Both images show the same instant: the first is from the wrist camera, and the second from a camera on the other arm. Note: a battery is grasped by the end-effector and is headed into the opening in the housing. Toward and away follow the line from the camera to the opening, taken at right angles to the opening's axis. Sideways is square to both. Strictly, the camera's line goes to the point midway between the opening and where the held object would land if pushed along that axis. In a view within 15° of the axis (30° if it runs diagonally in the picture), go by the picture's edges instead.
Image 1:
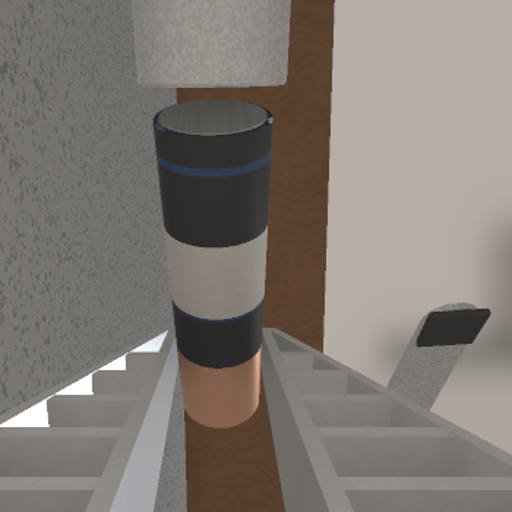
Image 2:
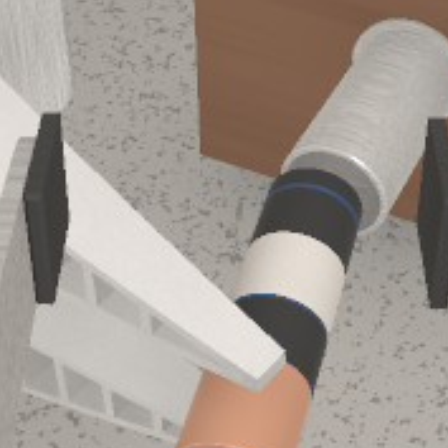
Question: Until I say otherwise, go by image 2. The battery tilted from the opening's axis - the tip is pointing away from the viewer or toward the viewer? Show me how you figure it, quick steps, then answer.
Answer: If it were straight, the battery would be seen about 48° from end-on
It's seen about 44° from end-on
Its rear end leans 48 - 44 = 4° toward the viewer, so its tip points away from the viewer
Final answer: away
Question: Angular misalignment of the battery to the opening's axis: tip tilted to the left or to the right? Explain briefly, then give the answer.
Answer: Tip at x=315, y=203
50 mm back along its center line: x=250, y=407
If it were straight, that would be at x=189, y=391
The difference has a component of 58.6 px to the right
At about 6.17 px/mm, that's 58.6 / 6.17 = 9.5 mm
Its rear end leans asin(9.5 / 50) = 11° that way, so its tip points to the left
Final answer: left
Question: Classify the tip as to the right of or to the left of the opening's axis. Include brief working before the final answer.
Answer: Tip at x=315, y=203, opening at x=332, y=193
Gap along the axis ≈ 4.0 mm
Pushed straight in, it lands at x=324, y=190
Its miss has a component of 8.8 px to the left
Scale that way ≈ 5.23 px/mm
Offset = 8.8 / 5.23 = 1.7 mm
Final answer: left
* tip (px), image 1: x=212, y=114
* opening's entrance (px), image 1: x=212, y=84
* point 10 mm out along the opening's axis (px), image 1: x=213, y=154
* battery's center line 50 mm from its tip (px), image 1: x=219, y=352
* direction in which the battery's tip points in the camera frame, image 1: [-0.02, -0.76, -0.65]
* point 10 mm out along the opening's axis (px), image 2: x=311, y=226
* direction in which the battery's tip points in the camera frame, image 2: [0.23, -0.51, 0.83]
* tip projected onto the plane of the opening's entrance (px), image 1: x=212, y=85
